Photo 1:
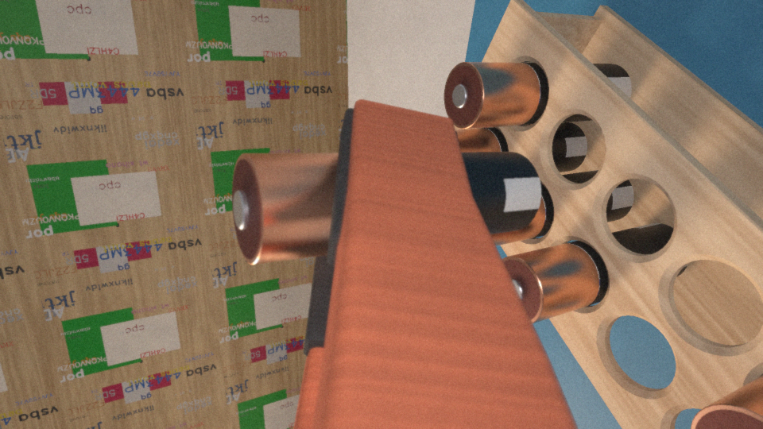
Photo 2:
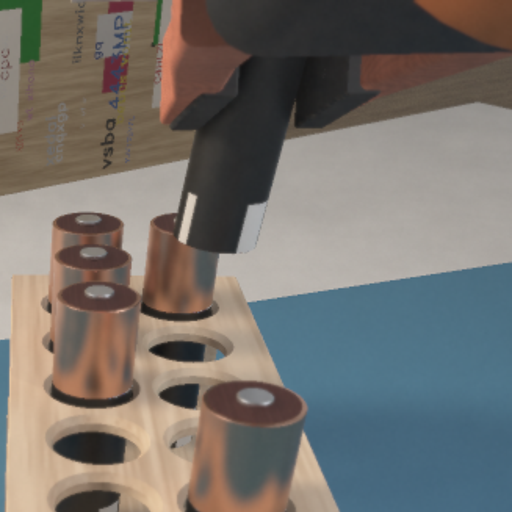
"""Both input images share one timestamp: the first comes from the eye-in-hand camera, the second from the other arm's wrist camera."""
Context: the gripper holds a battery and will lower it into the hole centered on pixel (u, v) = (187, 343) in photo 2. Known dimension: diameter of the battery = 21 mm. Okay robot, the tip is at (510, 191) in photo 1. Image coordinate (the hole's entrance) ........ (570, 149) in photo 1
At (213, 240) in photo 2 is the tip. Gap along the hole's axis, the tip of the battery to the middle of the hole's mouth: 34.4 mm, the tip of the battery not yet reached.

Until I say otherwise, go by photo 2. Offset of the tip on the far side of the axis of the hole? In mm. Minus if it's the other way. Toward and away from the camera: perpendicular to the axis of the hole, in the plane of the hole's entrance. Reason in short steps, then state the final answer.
Photo 2: tip at (213, 240), hole at (187, 343)
Photo 1: tip at (510, 191), hole at (570, 149)
Let g be the gap along the axis, d the offset away from photo 2's camera, and s the offset to the right in photo 2
s ≈ 3.0 mm
In photo 2 it looks 26.3 mm out along the axis: 0.92 g + 0.4 d = 26.3
In photo 1 it looks 9.3 mm across the axis (down is positive): -0.84 d - 0.54 s = 9.3
Solving: g = 34.2 mm, d = -13.0 mm
Final answer: -13.0
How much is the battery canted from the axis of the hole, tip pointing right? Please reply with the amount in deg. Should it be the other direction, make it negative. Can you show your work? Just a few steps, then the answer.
Tip at (213, 240)
30 mm back along its center line: (244, 117)
If it were straight, that would be at (231, 116)
The difference has a component of 12.4 px right
At about 4.32 px/mm, that's 12.4 / 4.32 = 2.9 mm
Its back end leans asin(2.9 / 30) = 6° that way, so its tip points left
Final answer: -6
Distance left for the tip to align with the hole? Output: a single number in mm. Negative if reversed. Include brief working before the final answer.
Tip at (213, 240), hole at (187, 343)
Gap along the axis ≈ 34.4 mm
Pushed straight in, it lands at (196, 363)
Its miss has a component of 11.2 px right
Scale that way ≈ 3.68 px/mm
Offset = 11.2 / 3.68 = 3.0 mm
Final answer: +3.0
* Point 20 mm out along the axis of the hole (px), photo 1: (522, 154)
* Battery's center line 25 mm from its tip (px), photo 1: (435, 196)
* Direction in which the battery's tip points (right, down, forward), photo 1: [0.86, -0.07, 0.51]
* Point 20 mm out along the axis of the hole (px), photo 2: (197, 275)
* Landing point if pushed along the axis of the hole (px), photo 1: (598, 178)
